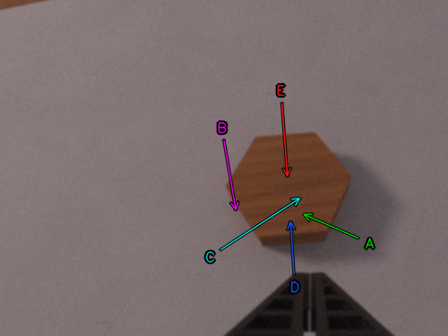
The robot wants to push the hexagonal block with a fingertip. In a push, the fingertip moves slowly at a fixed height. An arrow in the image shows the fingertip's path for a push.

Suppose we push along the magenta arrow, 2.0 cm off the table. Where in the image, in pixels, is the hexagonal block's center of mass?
(289, 187)

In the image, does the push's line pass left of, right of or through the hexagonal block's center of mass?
Left of it

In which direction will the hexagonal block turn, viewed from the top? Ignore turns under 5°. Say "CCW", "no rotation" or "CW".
CCW
